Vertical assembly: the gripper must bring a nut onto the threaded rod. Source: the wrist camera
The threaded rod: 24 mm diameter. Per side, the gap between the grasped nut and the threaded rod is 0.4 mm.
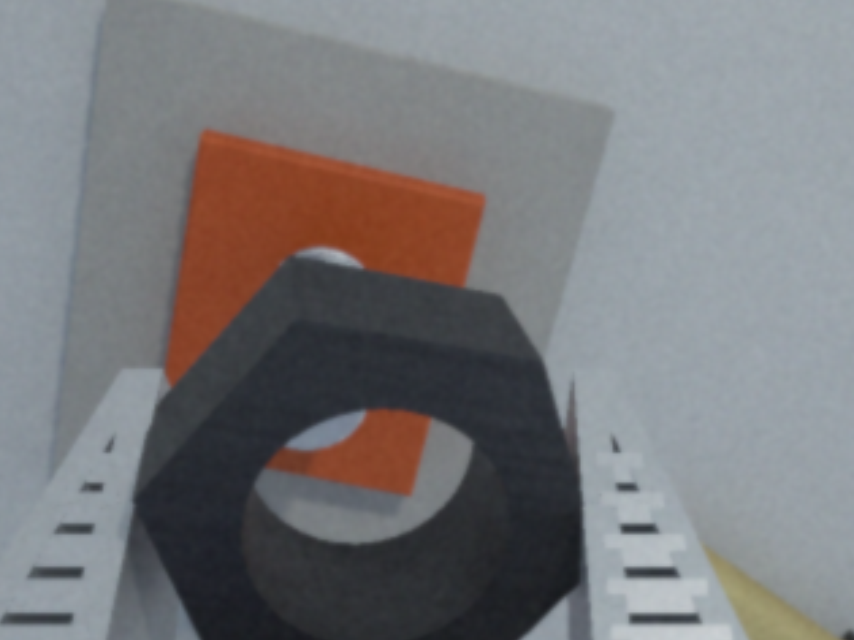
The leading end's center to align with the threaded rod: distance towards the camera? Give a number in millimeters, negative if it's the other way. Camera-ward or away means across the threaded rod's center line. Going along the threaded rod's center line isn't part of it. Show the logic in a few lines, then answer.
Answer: Leading end at (359, 442), threaded rod at (303, 390)
Gap along the axis ≈ 70.4 mm
Pushed straight on, it lands at (376, 263)
Its miss has a component of 138.4 px closer to the camera
Scale that way ≈ 5.65 px/mm
Offset = 138.4 / 5.65 = 24.5 mm
Final answer: -24.5
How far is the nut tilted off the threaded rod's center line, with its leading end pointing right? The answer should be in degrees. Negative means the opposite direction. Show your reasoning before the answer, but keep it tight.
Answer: Leading end at (359, 442)
20 mm back along its center line: (377, 531)
If it were straight, that would be at (351, 532)
The difference has a component of 25.3 px right
At about 10.78 px/mm, that's 25.3 / 10.78 = 2.3 mm
Its back end leans asin(2.3 / 20) = 7° that way, so its leading end points left
Final answer: -7
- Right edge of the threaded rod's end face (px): (365, 401)
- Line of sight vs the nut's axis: 25 degrees
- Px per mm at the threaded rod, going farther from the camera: 5.4
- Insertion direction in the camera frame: [-0.04, -0.41, 0.91]
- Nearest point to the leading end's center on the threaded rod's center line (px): (252, 619)
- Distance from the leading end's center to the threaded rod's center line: 25.9 mm
